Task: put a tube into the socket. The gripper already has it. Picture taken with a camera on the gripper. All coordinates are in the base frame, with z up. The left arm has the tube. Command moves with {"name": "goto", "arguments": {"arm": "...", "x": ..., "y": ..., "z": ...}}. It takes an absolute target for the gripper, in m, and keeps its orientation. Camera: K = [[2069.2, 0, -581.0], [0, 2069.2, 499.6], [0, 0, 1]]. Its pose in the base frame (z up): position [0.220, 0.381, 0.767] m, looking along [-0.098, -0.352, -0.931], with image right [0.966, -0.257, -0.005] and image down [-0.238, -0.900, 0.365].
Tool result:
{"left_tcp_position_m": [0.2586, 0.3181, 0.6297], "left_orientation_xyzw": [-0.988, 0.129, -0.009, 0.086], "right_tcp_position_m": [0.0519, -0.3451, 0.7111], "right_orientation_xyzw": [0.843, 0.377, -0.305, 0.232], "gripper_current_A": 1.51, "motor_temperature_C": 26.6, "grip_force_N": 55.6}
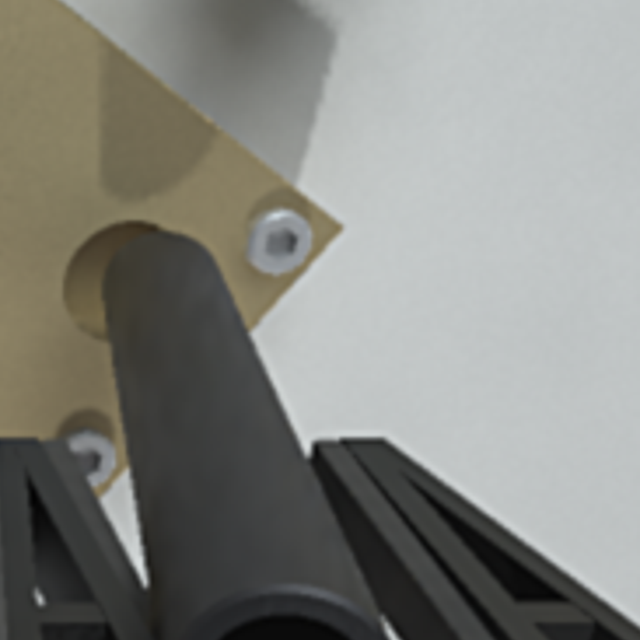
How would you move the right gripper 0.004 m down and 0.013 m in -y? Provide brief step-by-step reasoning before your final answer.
Now at [0.0519, -0.3451, 0.7111]
Move by [0.0000, -0.0130, -0.0040]
x: 0.0519 + 0.0000 = 0.0519
y: -0.3451 - 0.0130 = -0.3581
z: 0.7111 - 0.0040 = 0.7071
Final answer: {"name": "goto", "arguments": {"arm": "right", "x": 0.0519, "y": -0.3581, "z": 0.7071}}
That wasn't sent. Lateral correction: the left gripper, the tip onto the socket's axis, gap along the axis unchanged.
{"name": "goto", "arguments": {"arm": "left", "x": 0.2578, "y": 0.3162, "z": 0.6297}}
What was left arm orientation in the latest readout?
[-0.988, 0.129, -0.009, 0.086]
